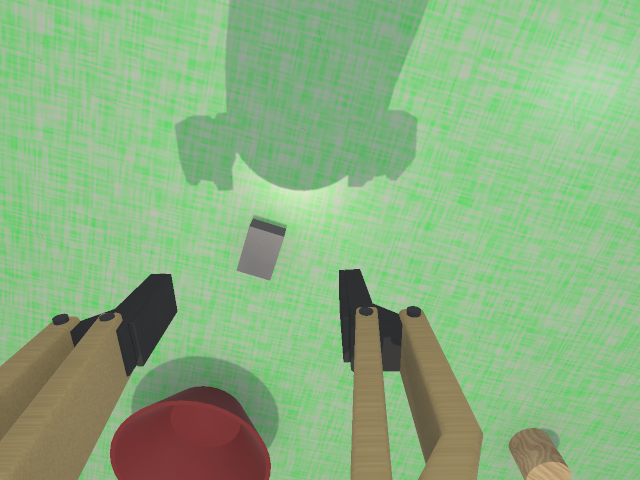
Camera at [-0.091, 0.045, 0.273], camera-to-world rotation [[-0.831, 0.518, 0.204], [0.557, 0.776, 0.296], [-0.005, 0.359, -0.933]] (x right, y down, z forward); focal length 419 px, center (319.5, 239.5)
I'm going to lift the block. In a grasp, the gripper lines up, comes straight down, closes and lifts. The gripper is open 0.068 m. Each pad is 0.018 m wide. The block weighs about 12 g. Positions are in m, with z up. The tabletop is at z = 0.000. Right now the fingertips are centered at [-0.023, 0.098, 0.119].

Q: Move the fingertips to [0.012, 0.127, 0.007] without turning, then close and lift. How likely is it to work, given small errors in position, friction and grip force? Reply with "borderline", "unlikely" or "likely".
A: likely

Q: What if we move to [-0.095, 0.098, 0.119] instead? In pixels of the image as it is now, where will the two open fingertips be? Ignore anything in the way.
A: [317, 200] and [497, 195]

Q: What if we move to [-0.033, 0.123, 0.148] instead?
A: [213, 368] and [401, 364]
